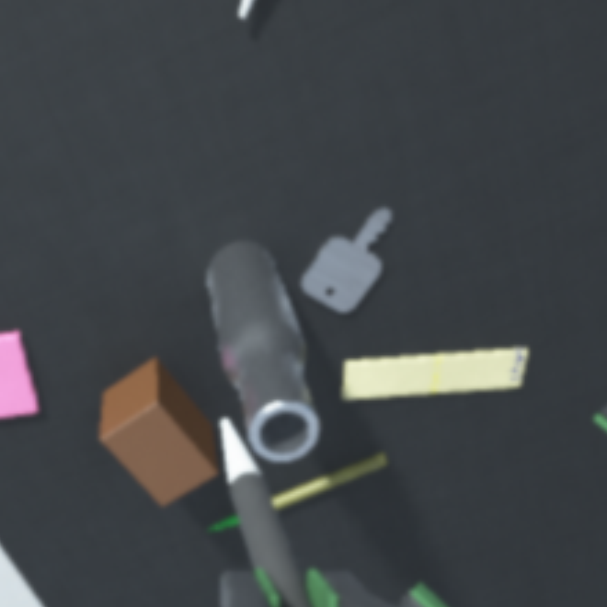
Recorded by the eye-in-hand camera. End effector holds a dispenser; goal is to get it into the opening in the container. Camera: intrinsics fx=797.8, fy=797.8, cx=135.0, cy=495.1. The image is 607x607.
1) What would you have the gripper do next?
Tilt the dispenser's back end 5 degrees left, pivoting on its tip. Shift the dispenser 16.6 mm right and 8.8 mm away from the camera. Then slide it straight in.
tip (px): [225, 421]
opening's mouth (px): [284, 433]
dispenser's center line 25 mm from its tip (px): [241, 467]
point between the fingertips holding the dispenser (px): [284, 588]
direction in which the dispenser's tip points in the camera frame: [-0.09, -0.59, 0.81]
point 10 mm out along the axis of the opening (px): [289, 450]
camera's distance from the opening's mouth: 24.8 cm
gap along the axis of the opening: 0.2 mm
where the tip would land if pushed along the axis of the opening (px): [225, 421]
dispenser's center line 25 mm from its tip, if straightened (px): [232, 467]
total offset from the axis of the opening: 18.8 mm
